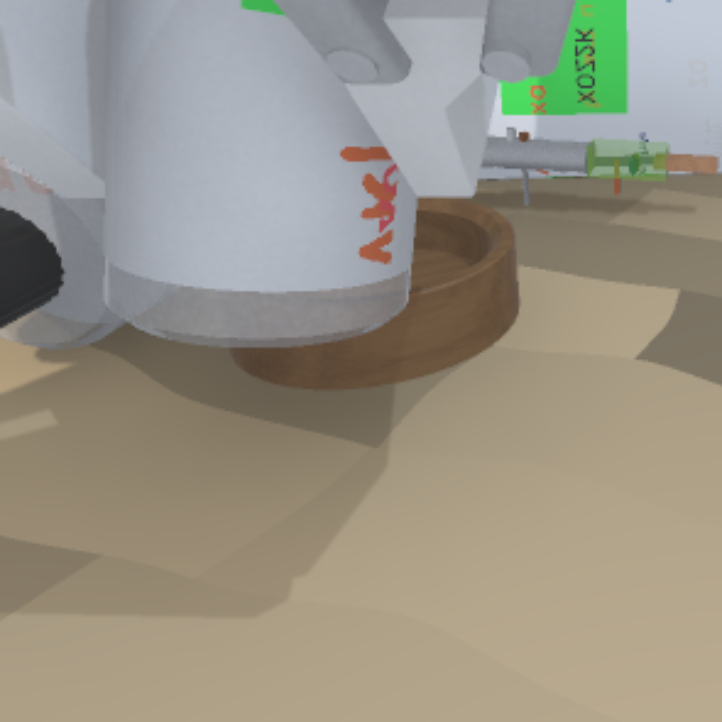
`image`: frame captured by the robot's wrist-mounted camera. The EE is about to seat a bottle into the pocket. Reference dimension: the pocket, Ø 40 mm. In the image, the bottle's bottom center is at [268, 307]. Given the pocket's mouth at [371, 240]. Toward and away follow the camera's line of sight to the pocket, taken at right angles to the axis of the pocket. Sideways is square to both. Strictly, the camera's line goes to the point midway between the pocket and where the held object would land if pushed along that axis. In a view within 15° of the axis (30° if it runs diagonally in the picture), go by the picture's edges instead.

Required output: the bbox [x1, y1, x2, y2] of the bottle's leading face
[125, 275, 391, 347]
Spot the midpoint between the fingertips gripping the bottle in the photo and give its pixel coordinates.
[292, 134]
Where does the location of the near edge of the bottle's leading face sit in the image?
[271, 347]
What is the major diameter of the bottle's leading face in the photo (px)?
266
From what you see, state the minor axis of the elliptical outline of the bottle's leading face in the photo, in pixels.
73
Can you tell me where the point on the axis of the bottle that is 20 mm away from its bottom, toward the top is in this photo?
[275, 167]
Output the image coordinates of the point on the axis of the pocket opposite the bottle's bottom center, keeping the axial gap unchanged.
[368, 220]
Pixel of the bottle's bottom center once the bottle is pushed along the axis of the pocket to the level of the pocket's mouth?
[274, 331]
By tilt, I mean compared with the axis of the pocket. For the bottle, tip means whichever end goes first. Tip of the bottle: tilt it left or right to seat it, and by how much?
Right by 11.7°
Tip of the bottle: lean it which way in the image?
Right
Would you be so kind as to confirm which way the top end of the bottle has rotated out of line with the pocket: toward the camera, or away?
Away
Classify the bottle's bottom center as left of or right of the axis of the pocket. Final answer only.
Left
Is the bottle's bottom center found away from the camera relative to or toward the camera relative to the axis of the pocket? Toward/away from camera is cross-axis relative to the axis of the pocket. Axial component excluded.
Toward
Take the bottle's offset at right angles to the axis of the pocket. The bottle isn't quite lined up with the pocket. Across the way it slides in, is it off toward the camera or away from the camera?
toward
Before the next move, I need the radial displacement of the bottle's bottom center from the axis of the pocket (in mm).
32.1
